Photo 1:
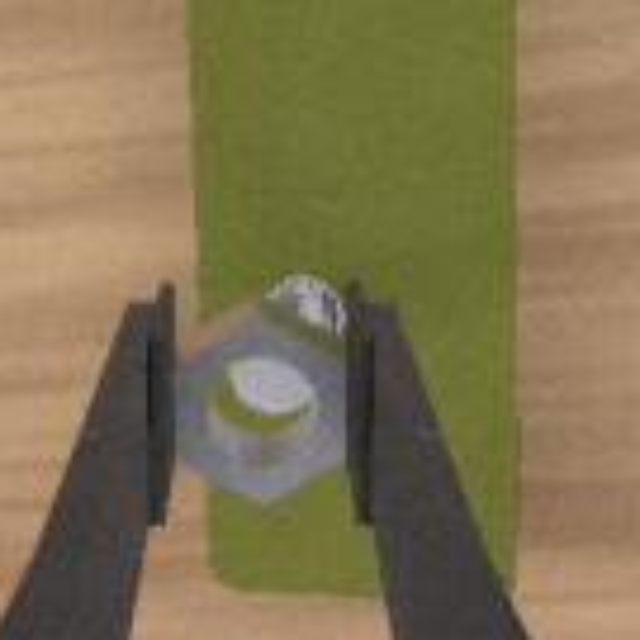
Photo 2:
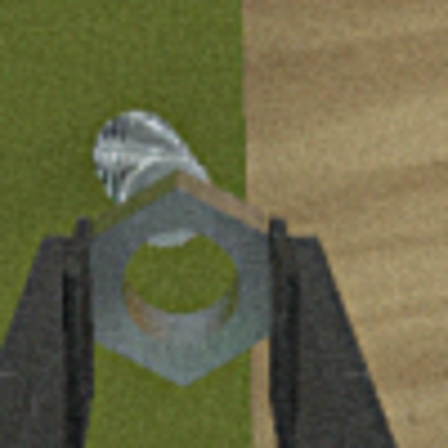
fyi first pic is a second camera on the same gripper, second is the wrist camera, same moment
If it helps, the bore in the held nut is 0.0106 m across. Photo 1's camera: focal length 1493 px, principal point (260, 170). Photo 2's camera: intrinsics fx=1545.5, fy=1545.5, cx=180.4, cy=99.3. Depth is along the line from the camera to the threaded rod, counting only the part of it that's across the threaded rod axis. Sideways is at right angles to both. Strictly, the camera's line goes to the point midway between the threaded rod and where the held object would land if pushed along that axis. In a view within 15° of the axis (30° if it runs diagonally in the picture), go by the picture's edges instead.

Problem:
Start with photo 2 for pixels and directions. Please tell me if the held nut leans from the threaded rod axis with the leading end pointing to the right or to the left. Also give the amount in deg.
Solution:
Right, 10 degrees
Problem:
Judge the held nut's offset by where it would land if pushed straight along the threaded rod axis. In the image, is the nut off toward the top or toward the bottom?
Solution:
Bottom
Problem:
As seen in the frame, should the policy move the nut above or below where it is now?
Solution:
Above
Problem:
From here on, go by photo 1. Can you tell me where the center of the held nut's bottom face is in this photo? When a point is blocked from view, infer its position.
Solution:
(260, 383)
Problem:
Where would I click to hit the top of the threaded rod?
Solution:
(272, 372)
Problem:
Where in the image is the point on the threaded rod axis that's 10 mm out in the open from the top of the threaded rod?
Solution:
(256, 402)
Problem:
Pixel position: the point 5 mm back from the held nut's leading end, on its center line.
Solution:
(260, 399)
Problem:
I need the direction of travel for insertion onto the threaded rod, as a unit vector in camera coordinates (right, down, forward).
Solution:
[0.17, -0.17, 0.97]
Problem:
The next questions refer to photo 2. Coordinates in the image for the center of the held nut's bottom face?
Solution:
(180, 261)
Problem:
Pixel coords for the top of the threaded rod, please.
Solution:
(168, 201)
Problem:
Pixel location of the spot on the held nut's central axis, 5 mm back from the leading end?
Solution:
(180, 276)
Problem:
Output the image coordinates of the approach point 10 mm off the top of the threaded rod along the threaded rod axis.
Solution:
(185, 227)
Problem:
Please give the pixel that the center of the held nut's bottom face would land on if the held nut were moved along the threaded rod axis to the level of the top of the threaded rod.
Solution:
(160, 227)
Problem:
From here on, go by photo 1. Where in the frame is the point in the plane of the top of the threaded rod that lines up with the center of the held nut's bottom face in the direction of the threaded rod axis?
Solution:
(280, 348)
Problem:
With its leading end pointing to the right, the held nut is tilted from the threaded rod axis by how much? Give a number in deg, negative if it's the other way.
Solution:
-9
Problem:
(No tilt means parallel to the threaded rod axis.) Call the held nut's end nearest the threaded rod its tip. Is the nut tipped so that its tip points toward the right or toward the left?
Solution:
Its tip points toward the left.
